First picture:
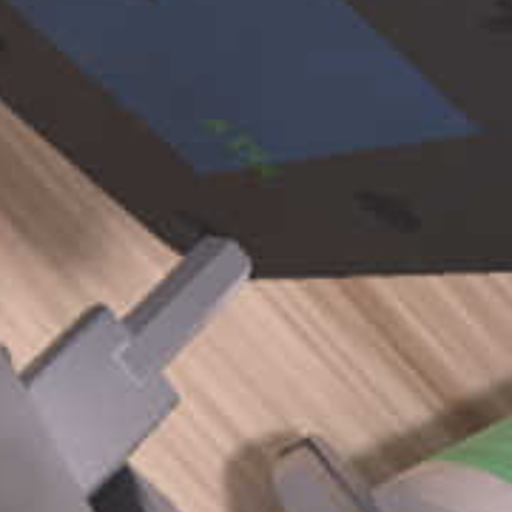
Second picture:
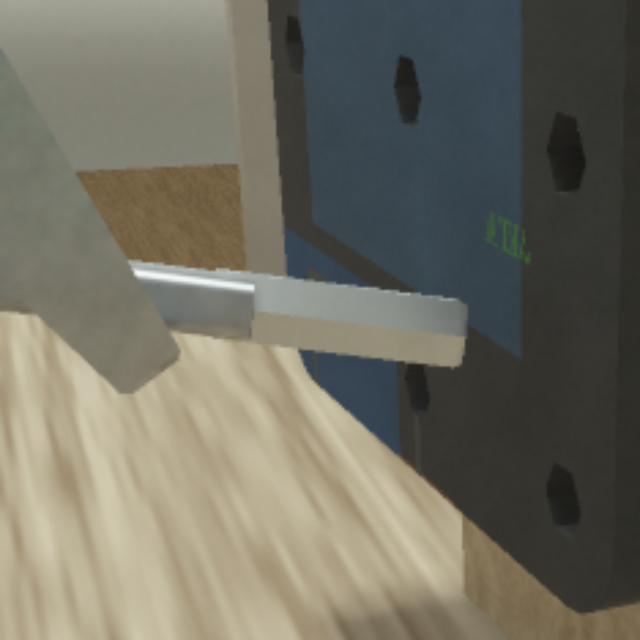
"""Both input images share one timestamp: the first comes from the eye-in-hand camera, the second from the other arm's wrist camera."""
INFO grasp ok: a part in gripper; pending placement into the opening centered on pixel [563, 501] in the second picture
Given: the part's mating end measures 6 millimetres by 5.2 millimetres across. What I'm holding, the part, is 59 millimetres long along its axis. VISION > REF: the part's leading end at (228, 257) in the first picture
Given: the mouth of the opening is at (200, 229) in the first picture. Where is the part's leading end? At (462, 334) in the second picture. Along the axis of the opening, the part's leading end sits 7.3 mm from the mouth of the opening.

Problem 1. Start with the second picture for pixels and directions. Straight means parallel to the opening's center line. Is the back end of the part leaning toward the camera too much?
No
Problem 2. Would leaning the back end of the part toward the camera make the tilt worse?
No
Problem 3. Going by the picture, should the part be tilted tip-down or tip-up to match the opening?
tip-up
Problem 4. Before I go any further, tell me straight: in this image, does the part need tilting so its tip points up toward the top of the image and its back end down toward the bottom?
Yes
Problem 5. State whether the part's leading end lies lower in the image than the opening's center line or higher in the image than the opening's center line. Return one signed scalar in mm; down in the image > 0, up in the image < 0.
-14.7
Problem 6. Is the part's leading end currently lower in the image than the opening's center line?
no
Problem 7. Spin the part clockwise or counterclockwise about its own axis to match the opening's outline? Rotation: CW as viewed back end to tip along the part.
clockwise
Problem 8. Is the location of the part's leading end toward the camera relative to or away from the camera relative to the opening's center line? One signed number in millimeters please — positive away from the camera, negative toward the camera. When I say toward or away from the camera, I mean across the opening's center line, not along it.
-1.6
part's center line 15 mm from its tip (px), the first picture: (141, 346)
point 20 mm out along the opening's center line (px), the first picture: (115, 378)
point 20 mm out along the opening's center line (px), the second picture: (337, 539)
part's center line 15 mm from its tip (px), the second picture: (274, 310)
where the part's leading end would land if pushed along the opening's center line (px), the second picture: (545, 324)
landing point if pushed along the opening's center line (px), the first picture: (260, 199)
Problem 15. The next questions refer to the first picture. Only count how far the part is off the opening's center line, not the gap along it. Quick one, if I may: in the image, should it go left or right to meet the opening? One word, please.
left
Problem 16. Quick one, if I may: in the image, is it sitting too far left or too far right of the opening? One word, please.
right
